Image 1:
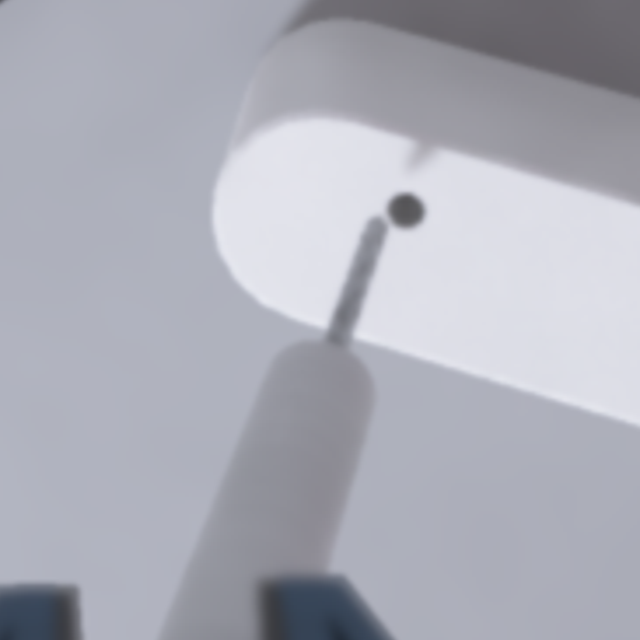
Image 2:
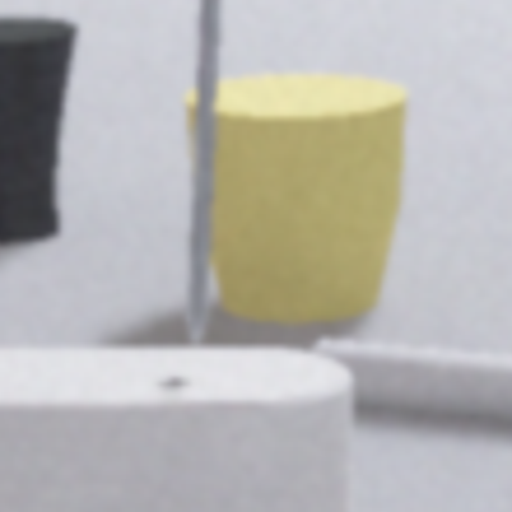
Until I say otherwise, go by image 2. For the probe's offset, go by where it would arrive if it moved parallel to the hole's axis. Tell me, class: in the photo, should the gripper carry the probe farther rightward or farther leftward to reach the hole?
It should carry it farther leftward.
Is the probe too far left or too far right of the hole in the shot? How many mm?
Right, 2.1 mm
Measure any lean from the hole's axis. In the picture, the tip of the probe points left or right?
left
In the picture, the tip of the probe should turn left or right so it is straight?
right
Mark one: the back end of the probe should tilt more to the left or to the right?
left
